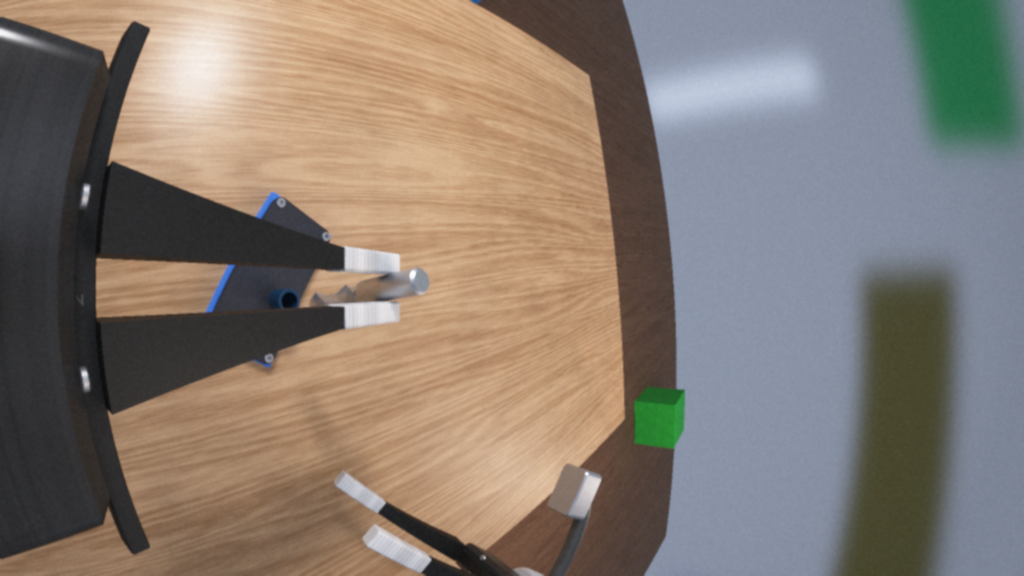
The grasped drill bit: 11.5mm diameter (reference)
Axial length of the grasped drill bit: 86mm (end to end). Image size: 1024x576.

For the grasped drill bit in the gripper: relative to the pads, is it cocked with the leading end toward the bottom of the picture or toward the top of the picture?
Down
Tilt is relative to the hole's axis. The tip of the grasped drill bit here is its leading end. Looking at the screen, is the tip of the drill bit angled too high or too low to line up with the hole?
Too low
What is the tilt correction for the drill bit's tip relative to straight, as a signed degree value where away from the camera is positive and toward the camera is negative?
+6°
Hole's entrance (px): [289, 301]
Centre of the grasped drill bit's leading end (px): [313, 303]
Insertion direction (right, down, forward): [-0.81, 0.00, 0.58]
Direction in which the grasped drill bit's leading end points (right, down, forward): [-0.87, 0.13, 0.47]
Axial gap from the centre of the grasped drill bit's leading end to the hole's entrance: 40.7 mm
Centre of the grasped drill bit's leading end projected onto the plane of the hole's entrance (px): [289, 301]
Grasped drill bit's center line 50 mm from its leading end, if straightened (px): [356, 306]
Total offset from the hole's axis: 0.1 mm
